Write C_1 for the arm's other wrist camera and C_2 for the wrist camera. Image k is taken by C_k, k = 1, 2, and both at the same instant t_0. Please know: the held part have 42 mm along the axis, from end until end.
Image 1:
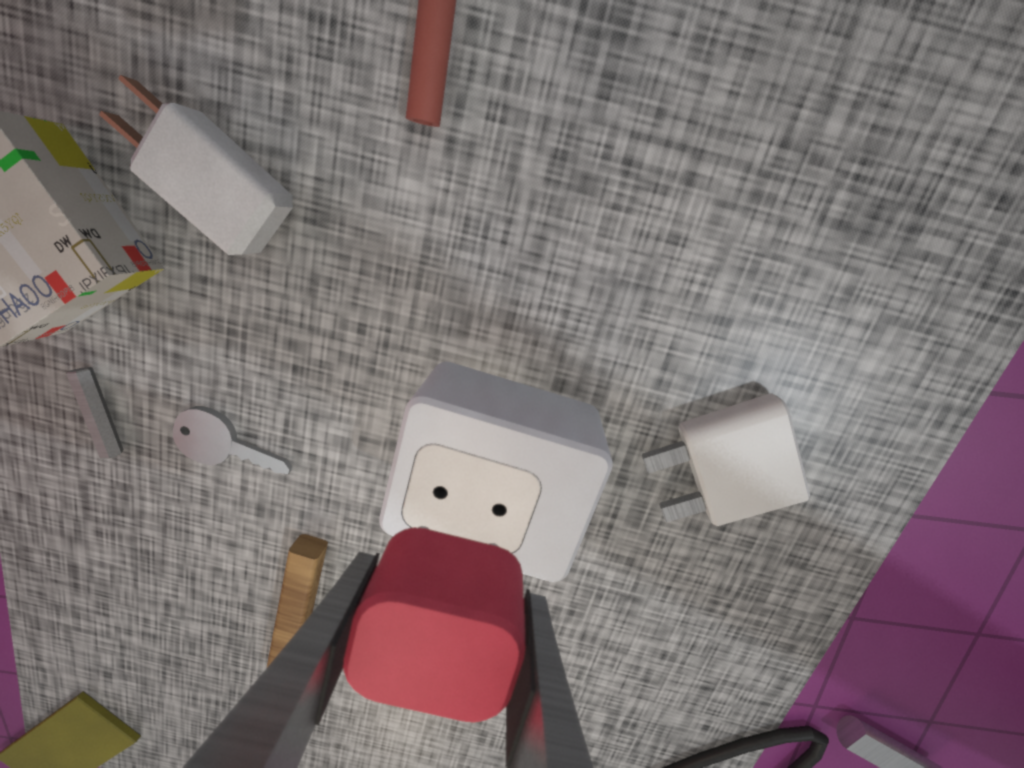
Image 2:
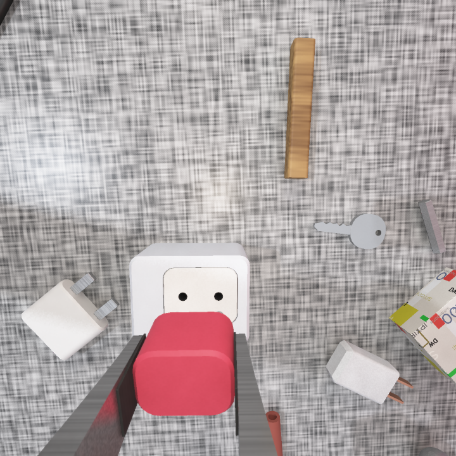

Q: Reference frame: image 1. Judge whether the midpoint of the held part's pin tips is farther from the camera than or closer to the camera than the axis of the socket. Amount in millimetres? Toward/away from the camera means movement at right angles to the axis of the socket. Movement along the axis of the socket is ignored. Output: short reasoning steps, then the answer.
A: Image 1: tip at (457, 540), socket at (469, 501)
Image 2: tip at (198, 315), socket at (200, 296)
Let g be the gap along the axis, d the offset away from image 1's camera, and s the offset to the right in image 1
s ≈ -0.3 mm
In image 1 it looks 10.6 mm out along the axis: 0.55 g + 0.84 d = 10.6
In image 2 it looks 8.3 mm out along the axis: 0.36 g - 0.91 d + 0.2 s = 8.3
Solving: g = 20.8 mm, d = -1.0 mm
Answer: closer, 1.0 mm
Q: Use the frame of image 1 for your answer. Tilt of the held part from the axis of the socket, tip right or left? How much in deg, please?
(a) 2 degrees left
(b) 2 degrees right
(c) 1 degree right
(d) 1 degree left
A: a
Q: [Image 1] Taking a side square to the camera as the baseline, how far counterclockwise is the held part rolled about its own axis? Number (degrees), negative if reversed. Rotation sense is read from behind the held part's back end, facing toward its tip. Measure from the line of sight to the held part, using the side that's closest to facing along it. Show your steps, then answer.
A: Across its tip, its midline runs from (415, 530) to (499, 550)
Square to the camera, that would run from (415, 532) to (500, 548)
So it's rolled about 3° clockwise
Answer: -3
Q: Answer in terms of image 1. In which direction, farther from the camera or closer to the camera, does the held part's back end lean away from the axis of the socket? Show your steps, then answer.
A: Tip at (457, 540)
30 mm back along its center line: (441, 618)
If it were straight, that would be at (433, 629)
The difference has a component of 12.3 px closer to the camera
At about 3.72 px/mm, that's 12.3 / 3.72 = 3.3 mm
Its back end leans asin(3.3 / 30) = 6° that way, so its tip points farther from the camera
Answer: closer
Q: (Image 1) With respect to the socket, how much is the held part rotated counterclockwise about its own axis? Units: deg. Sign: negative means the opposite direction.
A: +1
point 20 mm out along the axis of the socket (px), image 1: (458, 541)
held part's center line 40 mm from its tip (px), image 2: (184, 382)
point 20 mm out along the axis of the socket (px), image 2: (197, 312)
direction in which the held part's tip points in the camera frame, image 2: [0.01, -0.23, 0.97]
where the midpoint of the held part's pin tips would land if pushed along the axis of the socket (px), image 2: (201, 298)
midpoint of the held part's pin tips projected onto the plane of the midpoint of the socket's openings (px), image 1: (469, 498)
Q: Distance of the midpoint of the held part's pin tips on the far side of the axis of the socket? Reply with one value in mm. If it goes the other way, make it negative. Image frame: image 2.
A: +0.8
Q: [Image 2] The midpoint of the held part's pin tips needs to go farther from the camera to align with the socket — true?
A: no
